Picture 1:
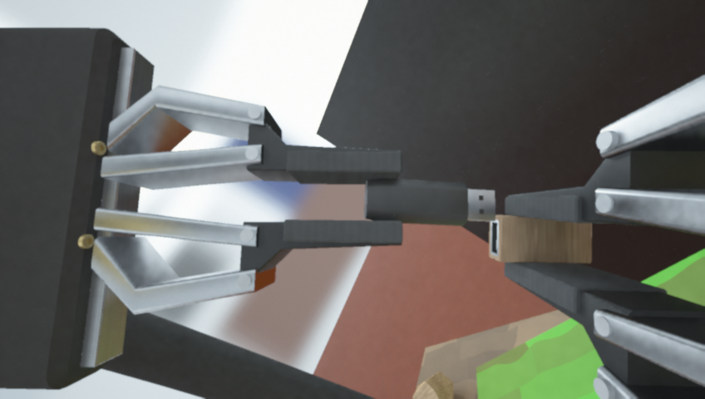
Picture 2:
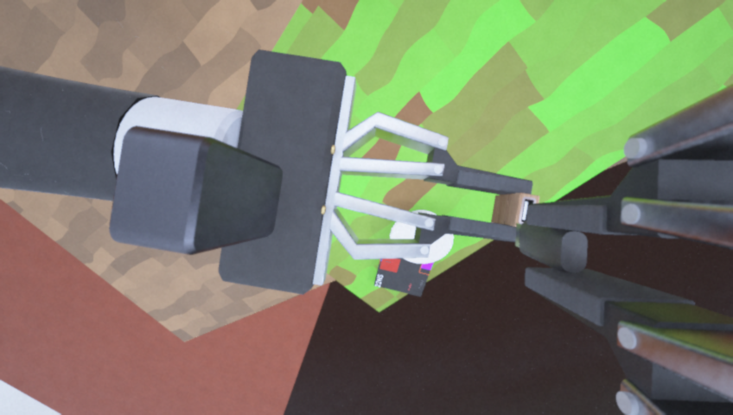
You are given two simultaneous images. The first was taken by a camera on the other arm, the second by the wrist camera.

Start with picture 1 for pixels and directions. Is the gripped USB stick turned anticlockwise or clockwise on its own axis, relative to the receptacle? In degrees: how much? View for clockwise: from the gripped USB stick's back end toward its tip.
Anticlockwise, 8 degrees
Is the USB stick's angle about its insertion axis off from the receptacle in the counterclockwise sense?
Yes.
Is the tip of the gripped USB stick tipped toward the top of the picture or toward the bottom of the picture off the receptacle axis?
Down
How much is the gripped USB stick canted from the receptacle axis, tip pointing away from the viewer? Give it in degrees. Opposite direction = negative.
4
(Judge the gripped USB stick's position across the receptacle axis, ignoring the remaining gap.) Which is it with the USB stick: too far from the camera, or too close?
Too close to the camera, 4 mm.
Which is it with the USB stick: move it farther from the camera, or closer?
Move it farther from the camera, 4 mm.
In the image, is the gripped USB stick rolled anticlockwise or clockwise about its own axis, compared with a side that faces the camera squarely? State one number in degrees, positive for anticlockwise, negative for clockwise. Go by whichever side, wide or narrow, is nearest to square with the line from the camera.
8
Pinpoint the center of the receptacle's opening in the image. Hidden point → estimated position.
(494, 237)
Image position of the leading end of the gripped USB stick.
(492, 206)
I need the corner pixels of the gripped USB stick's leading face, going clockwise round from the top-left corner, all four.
(489, 192), (495, 190), (496, 220), (489, 221)
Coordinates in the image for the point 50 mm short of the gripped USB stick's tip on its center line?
(366, 199)
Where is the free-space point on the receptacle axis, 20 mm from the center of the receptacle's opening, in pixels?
(445, 236)
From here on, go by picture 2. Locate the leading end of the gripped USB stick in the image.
(520, 234)
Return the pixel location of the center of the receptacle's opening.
(527, 211)
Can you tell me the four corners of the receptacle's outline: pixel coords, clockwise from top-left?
(524, 198), (534, 200), (530, 223), (520, 221)
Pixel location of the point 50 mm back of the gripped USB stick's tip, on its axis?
(573, 251)
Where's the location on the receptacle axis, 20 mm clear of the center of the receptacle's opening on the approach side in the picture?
(548, 211)
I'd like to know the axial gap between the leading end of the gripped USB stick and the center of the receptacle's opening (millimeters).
2 mm
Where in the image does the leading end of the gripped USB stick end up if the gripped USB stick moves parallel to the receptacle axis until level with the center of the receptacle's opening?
(518, 234)
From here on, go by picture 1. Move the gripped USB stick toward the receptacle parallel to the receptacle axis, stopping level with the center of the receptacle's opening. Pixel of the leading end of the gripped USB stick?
(498, 206)
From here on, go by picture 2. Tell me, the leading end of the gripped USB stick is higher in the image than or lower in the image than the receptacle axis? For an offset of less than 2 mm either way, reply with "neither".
Lower
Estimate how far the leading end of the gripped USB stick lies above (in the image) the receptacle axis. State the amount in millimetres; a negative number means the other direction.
-13
